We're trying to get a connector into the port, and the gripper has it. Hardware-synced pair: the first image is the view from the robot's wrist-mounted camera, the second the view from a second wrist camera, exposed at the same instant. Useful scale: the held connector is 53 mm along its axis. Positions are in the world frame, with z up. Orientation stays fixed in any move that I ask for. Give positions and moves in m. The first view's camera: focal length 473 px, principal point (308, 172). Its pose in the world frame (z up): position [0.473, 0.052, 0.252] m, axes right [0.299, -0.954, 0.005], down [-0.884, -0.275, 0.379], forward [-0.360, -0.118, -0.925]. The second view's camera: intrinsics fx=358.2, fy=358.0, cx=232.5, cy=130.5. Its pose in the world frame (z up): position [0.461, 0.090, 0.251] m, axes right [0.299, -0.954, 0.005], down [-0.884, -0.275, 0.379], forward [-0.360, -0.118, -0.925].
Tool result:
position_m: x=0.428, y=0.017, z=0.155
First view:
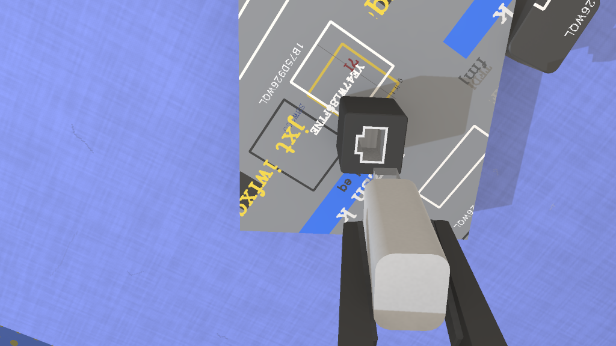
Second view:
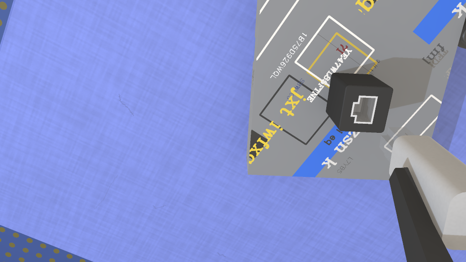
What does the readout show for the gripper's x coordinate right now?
0.428 m
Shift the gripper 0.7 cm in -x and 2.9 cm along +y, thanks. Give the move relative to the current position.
x=-0.007, y=0.029, z=0.000
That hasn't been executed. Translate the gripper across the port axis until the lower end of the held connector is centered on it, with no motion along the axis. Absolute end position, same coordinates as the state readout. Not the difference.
x=0.428, y=0.015, z=0.155
